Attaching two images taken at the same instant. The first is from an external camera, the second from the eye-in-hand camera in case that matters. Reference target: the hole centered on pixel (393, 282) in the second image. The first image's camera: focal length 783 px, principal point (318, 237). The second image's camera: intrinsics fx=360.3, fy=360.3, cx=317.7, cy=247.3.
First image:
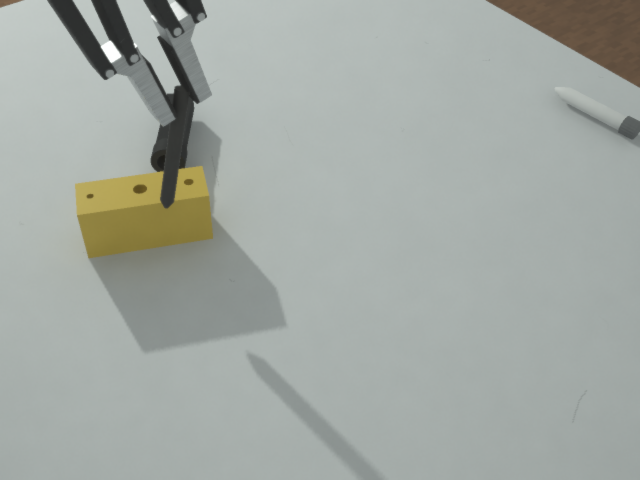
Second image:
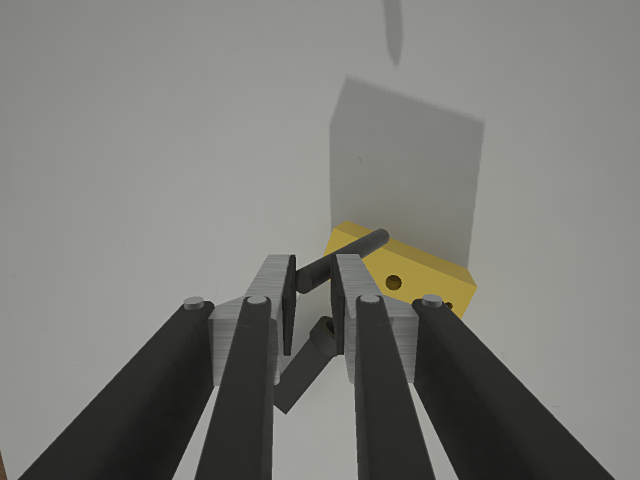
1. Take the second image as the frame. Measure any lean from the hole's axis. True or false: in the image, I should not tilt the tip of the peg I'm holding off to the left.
False
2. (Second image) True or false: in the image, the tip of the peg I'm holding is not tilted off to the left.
True
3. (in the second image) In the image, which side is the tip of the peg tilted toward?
Right
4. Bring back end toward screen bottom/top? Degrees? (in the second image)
Toward screen top, 4°
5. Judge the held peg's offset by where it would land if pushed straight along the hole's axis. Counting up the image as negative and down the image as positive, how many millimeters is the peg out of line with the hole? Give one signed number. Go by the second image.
-27 mm
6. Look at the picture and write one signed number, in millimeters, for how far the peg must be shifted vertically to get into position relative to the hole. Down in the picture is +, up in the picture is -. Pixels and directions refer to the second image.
+27 mm
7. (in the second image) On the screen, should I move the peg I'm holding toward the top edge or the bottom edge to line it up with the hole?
bottom
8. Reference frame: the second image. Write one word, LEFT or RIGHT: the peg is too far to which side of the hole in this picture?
LEFT
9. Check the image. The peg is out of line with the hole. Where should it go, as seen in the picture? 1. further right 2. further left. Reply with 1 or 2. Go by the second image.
1
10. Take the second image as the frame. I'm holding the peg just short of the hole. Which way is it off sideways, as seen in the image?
Left.
